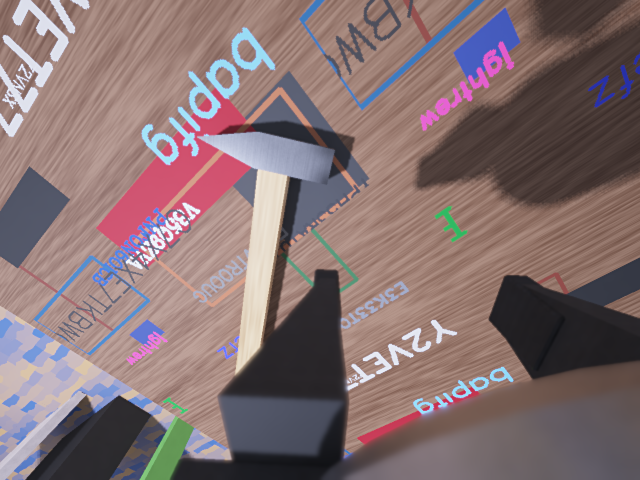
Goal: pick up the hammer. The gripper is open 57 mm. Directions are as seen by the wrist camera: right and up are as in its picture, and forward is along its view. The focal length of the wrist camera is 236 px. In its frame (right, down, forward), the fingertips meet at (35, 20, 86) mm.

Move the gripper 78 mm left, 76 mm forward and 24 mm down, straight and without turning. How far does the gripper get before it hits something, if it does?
All the way

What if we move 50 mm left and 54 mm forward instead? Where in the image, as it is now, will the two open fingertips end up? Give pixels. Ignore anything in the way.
(247, 272) and (342, 275)

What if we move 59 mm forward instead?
(330, 271) and (423, 274)
